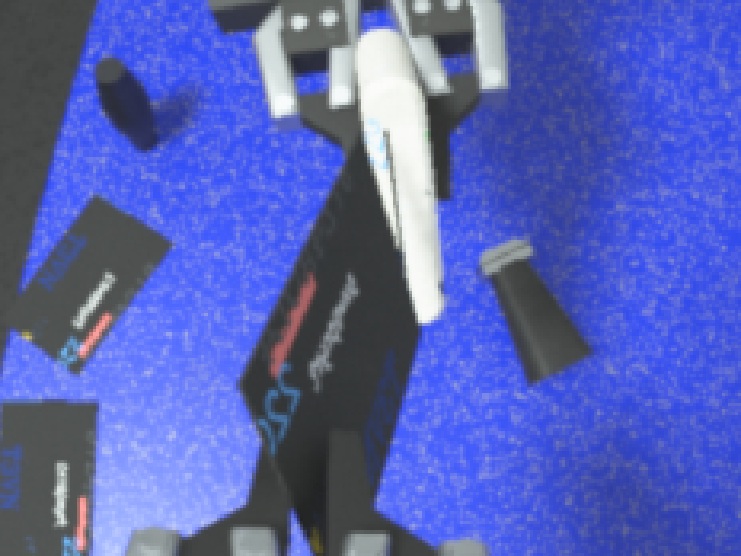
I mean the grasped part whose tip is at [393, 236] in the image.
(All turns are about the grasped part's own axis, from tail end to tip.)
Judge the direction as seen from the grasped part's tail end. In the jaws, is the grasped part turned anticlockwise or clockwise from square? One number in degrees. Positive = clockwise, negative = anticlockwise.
-20

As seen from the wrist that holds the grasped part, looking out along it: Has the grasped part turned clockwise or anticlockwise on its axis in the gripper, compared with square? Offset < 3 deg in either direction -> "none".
anticlockwise

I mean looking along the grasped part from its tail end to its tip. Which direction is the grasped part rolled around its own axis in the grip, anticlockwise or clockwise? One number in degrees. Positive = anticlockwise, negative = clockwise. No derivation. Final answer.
20
